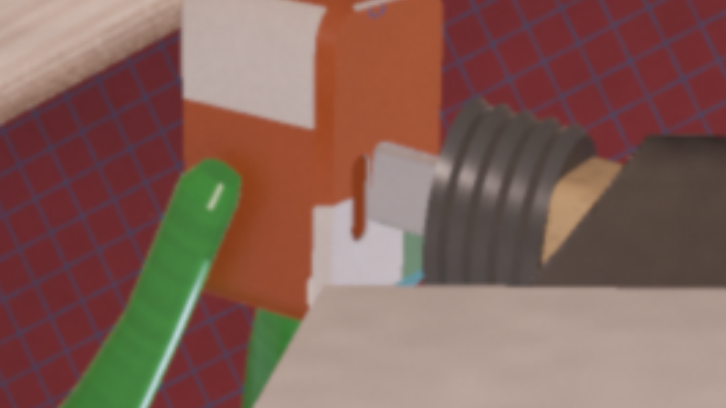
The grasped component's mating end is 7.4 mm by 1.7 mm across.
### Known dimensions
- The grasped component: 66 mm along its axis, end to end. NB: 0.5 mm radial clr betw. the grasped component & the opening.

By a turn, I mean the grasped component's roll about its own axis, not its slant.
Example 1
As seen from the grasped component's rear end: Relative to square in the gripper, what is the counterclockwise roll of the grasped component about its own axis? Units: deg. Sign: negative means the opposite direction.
1
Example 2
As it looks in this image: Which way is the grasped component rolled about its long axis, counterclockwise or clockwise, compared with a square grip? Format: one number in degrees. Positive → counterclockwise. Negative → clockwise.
1
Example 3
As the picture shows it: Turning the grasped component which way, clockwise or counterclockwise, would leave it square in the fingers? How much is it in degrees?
1 deg clockwise
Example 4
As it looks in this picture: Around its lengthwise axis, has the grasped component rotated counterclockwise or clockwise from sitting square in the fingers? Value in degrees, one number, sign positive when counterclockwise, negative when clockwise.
1
